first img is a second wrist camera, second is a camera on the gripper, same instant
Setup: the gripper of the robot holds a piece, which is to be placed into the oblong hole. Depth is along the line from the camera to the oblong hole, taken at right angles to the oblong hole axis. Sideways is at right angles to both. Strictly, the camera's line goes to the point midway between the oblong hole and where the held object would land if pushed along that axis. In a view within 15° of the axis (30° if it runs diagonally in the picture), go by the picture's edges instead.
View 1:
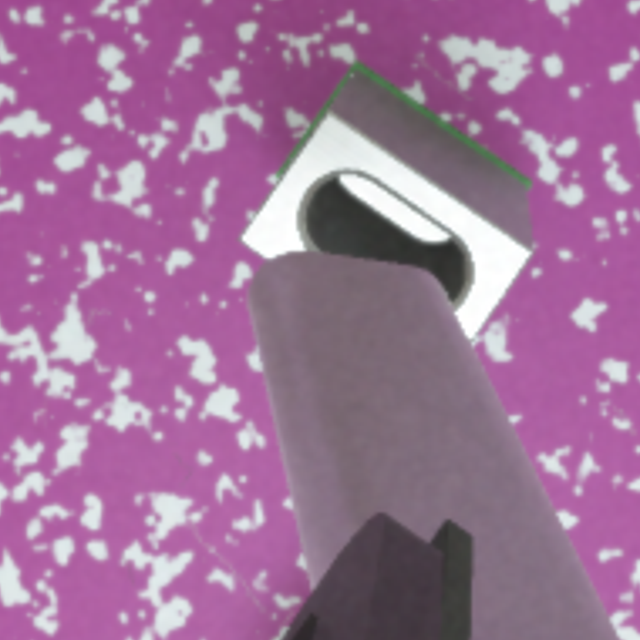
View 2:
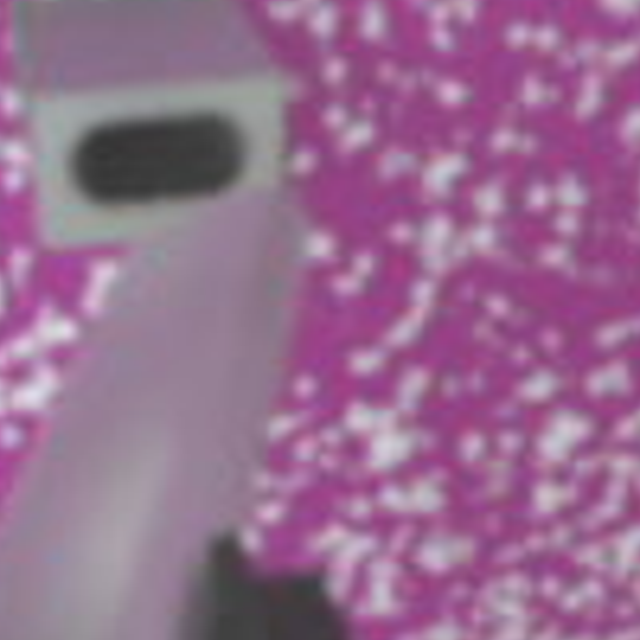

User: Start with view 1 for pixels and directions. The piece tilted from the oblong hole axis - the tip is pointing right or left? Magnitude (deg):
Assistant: left, 12°

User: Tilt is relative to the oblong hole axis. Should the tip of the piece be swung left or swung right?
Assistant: It should be swung right.

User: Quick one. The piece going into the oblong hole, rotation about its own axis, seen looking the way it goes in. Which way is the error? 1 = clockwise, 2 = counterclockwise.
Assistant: 2

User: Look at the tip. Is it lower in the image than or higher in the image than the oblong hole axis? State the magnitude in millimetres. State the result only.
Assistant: higher, 0.6 mm

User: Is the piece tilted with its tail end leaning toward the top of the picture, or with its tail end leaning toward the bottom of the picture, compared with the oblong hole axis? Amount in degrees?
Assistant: down, 9°

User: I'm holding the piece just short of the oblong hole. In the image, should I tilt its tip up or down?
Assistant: Down
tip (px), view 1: (348, 303)
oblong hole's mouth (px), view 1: (385, 246)
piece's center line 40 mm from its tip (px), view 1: (417, 494)
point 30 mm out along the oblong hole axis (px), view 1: (369, 305)
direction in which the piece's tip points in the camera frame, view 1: [-0.20, -0.14, 0.97]
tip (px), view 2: (214, 253)
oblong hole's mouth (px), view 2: (160, 164)
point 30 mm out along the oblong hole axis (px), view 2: (193, 254)
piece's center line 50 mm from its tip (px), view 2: (133, 485)
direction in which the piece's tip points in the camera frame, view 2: [0.20, -0.48, 0.86]
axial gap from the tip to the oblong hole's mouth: 31.8 mm
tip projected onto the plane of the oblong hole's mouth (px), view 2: (177, 157)
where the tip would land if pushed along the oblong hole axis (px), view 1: (368, 241)
